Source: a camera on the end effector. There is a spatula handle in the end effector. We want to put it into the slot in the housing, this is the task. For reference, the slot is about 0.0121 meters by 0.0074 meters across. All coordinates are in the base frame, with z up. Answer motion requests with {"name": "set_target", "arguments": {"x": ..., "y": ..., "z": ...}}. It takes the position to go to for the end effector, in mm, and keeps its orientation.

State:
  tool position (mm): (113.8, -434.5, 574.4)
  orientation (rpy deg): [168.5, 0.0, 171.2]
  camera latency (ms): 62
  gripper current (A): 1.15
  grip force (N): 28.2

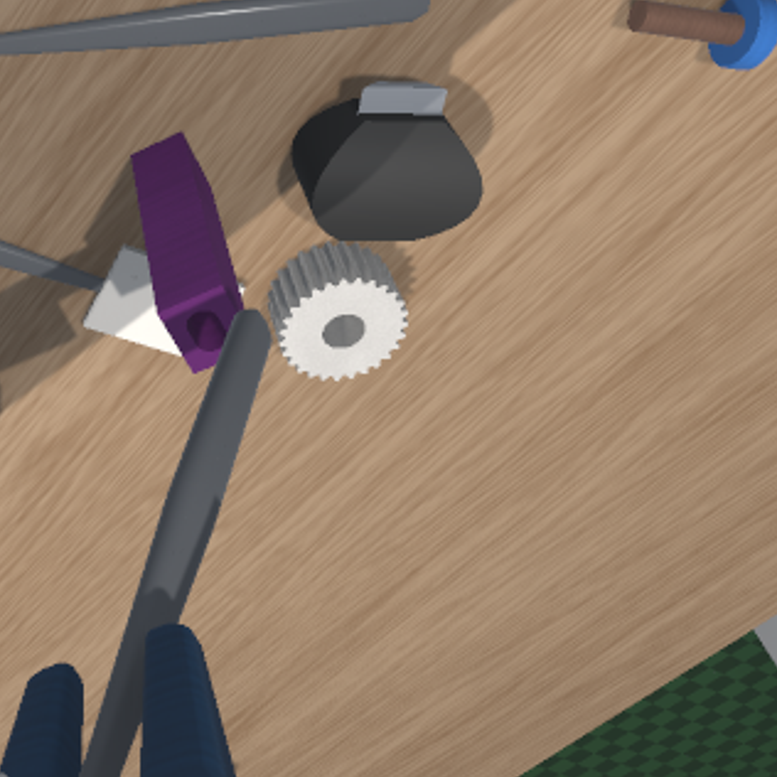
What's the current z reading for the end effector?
574.4 mm
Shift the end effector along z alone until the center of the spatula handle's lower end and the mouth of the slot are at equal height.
{"name": "set_target", "arguments": {"x": 113.8, "y": -434.5, "z": 564.6}}
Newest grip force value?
28.2 N
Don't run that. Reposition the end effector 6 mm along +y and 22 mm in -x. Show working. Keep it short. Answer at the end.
Now at (113.8, -434.5, 574.4)
Move by (-22.0, 6.0, 0.0)
x: 113.8 - 22.0 = 91.8
y: -434.5 + 6.0 = -428.5
z: 574.4 + 0.0 = 574.4
Answer: {"name": "set_target", "arguments": {"x": 91.8, "y": -428.5, "z": 574.4}}
